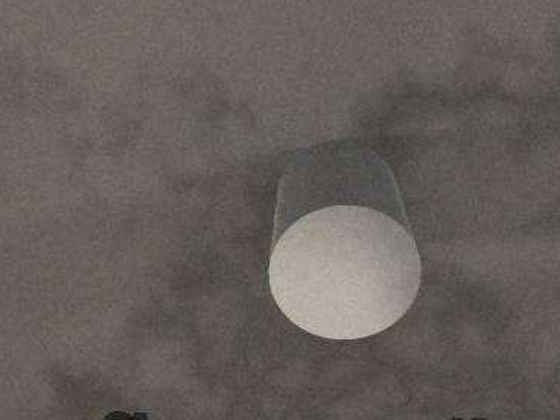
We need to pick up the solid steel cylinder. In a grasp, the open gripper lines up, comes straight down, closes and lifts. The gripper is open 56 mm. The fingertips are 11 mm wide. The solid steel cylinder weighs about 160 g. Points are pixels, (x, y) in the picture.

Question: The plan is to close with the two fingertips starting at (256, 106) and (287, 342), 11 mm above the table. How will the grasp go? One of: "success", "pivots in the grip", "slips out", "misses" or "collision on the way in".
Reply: slips out
